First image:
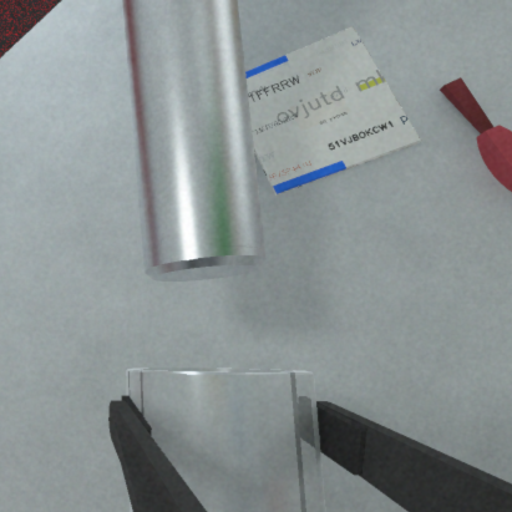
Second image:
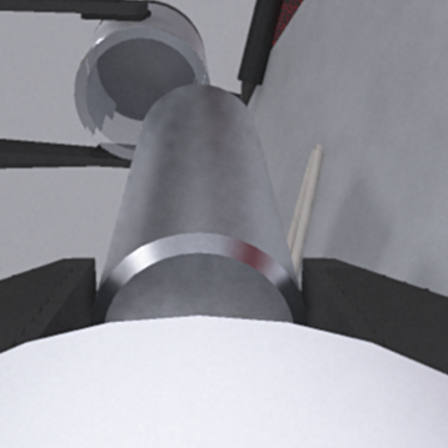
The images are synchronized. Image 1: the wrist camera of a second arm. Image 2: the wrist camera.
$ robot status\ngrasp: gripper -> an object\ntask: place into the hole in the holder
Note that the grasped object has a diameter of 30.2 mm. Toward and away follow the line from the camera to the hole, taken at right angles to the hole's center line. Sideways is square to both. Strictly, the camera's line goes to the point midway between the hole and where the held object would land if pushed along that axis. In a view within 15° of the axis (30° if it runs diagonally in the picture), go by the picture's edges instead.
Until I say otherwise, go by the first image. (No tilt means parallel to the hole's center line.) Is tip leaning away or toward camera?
away

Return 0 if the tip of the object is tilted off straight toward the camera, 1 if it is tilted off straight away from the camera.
1

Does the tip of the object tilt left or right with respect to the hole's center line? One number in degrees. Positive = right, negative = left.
2

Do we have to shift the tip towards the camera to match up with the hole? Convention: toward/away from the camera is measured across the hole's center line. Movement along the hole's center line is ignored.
yes

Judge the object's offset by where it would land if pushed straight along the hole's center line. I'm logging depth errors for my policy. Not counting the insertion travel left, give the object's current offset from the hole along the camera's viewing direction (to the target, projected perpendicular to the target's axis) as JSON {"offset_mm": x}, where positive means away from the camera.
{"offset_mm": 16}

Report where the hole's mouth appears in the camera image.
(212,369)

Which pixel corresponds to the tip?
(202,274)

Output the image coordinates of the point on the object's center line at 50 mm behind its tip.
(186,99)

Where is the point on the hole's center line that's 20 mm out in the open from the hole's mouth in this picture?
(207,283)

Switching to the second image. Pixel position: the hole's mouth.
(142,96)

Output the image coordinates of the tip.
(198,142)

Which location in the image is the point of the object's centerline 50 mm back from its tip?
(198,207)

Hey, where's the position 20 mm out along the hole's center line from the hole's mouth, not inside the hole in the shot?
(140,116)

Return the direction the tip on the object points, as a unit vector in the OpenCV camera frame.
[0.00, -0.42, 0.91]

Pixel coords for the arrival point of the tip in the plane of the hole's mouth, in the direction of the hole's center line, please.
(196,114)

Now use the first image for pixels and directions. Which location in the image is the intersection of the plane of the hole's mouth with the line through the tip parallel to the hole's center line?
(208,368)

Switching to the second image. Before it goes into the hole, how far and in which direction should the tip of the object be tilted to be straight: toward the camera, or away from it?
3° toward the camera

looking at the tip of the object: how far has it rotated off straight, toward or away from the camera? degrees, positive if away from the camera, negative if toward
+3°
